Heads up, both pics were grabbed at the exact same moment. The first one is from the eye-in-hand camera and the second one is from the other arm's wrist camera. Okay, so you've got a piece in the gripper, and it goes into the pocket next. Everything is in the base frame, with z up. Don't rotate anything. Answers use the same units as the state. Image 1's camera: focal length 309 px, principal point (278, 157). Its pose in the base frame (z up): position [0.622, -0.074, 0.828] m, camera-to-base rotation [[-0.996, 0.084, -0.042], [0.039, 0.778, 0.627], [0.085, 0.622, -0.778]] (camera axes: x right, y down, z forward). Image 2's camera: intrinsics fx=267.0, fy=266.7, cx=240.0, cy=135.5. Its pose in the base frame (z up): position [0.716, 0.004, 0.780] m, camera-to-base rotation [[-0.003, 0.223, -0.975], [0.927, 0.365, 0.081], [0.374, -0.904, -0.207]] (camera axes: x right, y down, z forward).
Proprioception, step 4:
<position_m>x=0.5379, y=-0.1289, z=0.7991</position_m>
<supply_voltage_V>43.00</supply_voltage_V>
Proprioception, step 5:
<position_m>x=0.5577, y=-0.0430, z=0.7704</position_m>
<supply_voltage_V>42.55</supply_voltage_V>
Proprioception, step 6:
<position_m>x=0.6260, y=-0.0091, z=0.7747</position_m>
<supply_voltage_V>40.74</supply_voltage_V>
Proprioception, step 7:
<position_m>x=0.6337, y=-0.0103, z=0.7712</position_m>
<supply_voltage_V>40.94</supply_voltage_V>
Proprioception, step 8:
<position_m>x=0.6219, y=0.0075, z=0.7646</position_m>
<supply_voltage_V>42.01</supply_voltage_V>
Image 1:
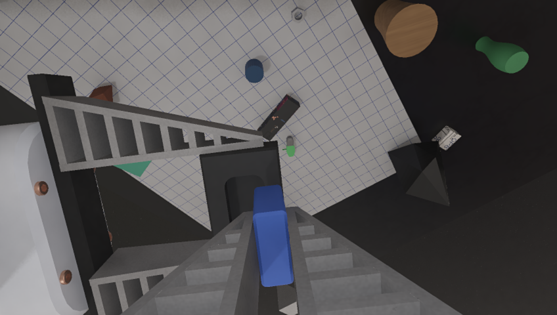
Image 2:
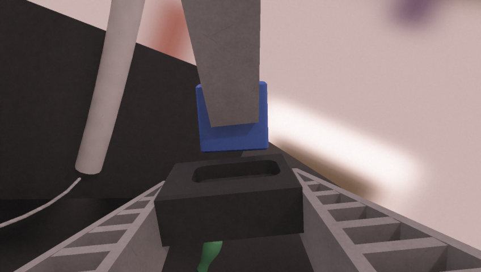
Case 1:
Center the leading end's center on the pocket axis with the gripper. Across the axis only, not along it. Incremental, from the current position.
x=0.0087, y=0.0002, z=-0.0002

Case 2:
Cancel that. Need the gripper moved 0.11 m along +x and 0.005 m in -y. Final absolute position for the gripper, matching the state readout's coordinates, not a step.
x=0.7319, y=0.0025, z=0.7646
